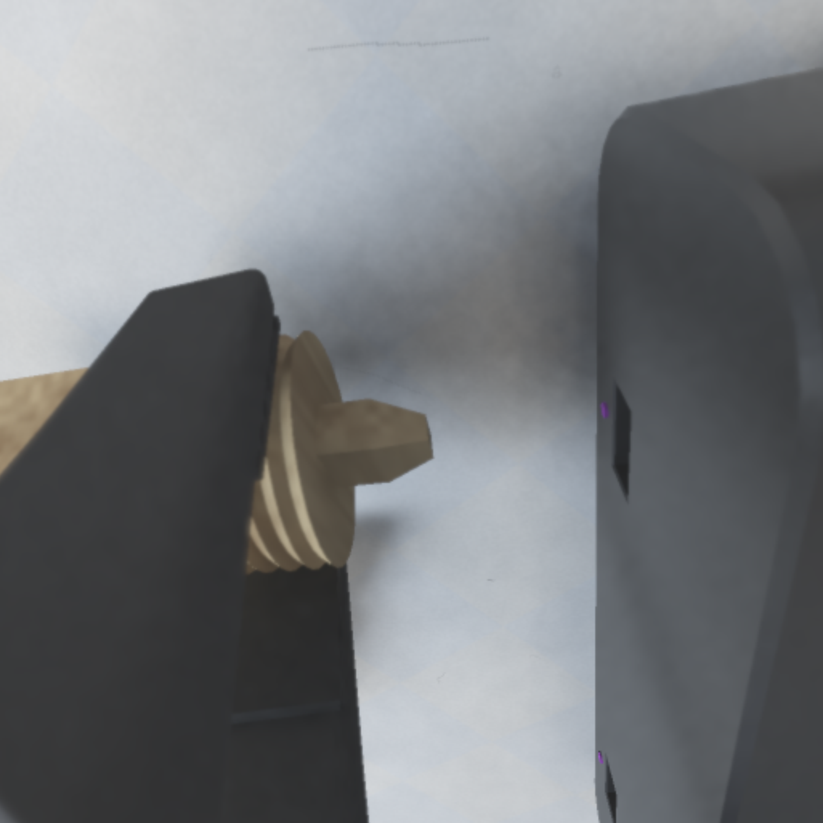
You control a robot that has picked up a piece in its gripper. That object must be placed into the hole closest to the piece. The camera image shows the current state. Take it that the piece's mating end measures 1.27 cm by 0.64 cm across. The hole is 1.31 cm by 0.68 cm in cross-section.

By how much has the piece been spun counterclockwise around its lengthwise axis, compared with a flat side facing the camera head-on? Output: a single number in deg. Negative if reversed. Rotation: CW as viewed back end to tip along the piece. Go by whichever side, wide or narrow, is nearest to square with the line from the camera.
22

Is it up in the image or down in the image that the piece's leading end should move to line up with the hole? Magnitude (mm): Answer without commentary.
Down, 3 mm

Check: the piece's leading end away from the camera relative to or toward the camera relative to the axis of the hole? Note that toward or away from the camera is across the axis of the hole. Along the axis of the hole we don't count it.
Toward

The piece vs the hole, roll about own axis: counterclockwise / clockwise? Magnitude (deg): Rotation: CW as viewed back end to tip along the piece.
Clockwise, 31°

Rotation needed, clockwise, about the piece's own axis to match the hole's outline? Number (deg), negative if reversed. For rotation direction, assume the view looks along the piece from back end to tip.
-31

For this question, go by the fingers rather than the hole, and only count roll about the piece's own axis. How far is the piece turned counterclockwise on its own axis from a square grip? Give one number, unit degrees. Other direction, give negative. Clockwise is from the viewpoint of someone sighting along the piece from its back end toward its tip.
-31
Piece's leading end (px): (429, 436)
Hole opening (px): (620, 441)
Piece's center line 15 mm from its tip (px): (311, 450)
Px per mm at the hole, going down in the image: 8.5
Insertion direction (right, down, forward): [0.97, -0.12, -0.22]
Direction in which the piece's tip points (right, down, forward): [0.96, -0.13, -0.23]
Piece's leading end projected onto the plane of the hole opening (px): (621, 417)
